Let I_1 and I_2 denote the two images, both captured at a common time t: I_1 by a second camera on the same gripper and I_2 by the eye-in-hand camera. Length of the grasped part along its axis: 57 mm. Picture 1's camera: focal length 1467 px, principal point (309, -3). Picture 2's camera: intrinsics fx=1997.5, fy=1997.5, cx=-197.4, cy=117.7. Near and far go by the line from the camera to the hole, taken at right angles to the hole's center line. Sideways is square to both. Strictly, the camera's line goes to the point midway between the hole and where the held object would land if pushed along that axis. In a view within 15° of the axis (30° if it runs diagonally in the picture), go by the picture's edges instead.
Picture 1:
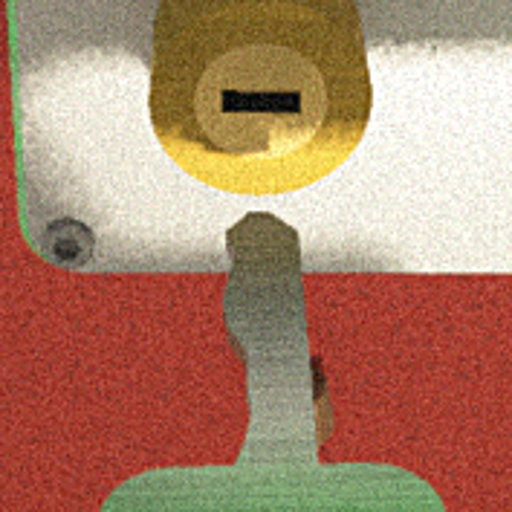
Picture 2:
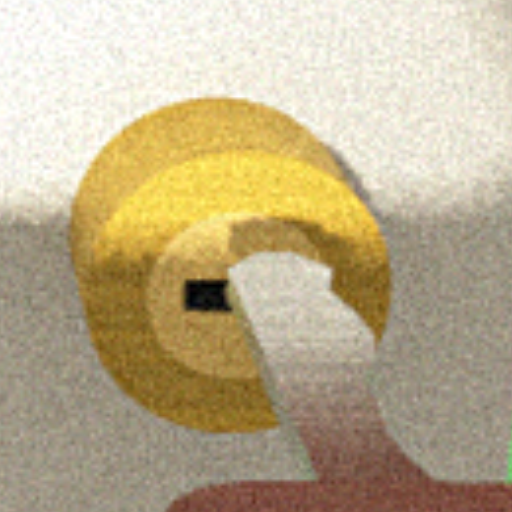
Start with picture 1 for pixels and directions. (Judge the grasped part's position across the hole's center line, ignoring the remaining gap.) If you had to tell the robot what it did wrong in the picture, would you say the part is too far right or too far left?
I'd say it's too far left.
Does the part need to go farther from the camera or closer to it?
Closer to the camera, by 7 mm.
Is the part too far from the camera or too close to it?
Too far from the camera, by 7 mm.
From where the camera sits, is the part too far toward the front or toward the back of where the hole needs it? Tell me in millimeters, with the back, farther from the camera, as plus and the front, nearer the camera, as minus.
+7 mm
